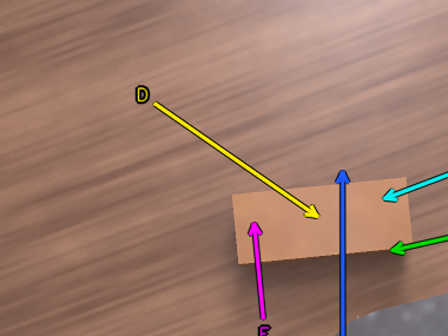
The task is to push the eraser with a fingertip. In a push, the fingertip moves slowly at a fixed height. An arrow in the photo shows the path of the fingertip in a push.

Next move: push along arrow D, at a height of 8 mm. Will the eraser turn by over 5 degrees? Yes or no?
Yes
